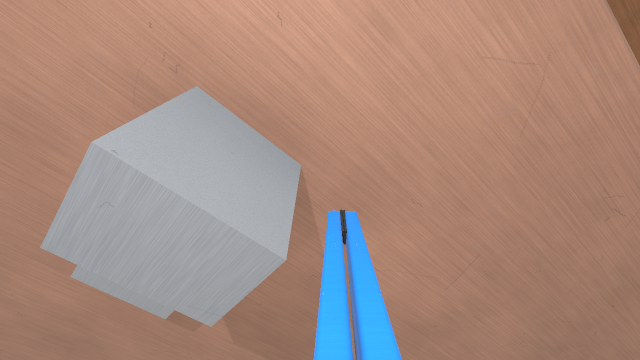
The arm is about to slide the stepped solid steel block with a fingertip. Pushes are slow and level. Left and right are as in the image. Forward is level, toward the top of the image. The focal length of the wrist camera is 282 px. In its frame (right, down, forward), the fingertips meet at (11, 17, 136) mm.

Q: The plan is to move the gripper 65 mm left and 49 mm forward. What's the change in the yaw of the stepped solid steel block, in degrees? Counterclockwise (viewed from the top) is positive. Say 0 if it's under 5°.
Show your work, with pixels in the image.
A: The push goes from (341, 216) to (183, 116).
In the image, it goes mostly left.
The center of mass is at (185, 217). Projected to the push's height, it's at (196, 201).
The push's line passes above the center of mass.
Pushing left, above the center of mass, turns it counterclockwise.
Answer: 46
